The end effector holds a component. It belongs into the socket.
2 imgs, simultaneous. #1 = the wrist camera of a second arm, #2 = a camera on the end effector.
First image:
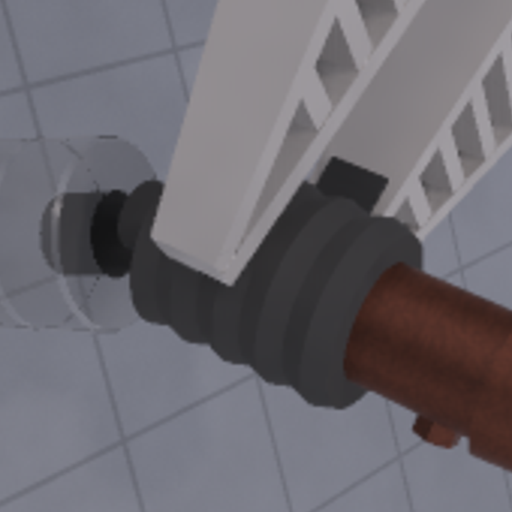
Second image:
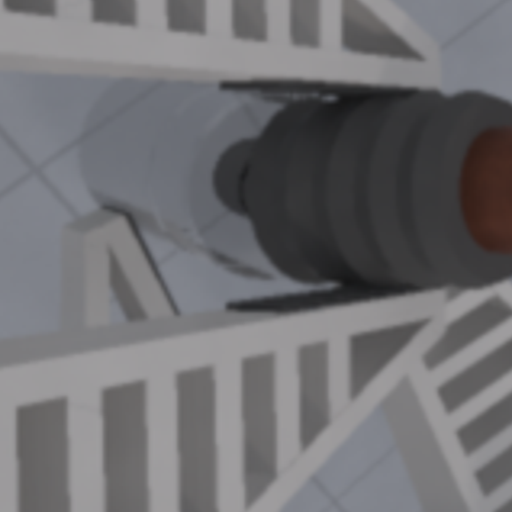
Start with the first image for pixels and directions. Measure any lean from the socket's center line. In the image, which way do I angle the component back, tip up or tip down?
Tip down

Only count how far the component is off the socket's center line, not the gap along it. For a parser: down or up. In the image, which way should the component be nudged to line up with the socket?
down

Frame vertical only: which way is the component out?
Toward the top

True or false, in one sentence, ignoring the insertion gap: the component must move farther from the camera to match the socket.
False, it must not move farther from the camera.

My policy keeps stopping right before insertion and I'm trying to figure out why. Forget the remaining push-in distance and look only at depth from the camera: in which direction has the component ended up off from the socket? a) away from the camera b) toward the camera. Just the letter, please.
a
